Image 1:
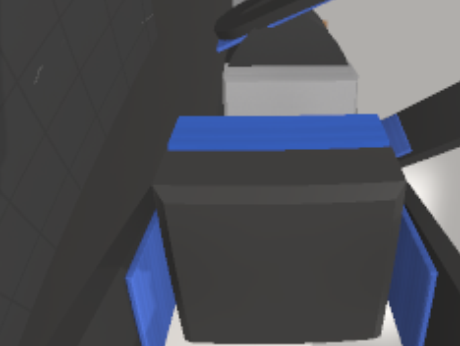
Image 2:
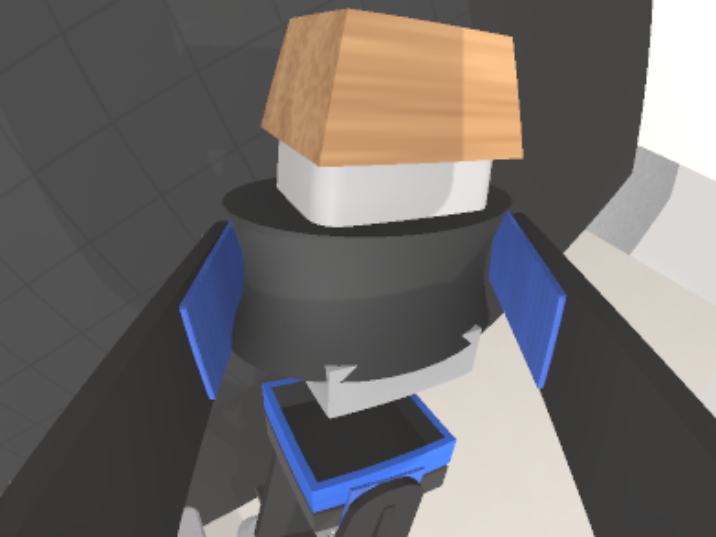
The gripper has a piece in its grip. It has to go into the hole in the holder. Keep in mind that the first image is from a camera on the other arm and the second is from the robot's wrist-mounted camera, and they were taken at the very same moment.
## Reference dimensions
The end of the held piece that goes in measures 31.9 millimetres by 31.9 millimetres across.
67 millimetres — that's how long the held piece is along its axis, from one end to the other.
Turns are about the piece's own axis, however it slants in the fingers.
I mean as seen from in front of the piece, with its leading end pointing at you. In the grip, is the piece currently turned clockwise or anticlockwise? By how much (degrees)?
27.5° clockwise

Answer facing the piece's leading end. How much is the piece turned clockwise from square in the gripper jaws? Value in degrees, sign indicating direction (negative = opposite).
27.5

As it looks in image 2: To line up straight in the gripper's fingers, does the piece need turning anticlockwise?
no

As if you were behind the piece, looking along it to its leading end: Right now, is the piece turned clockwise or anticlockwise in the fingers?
anticlockwise
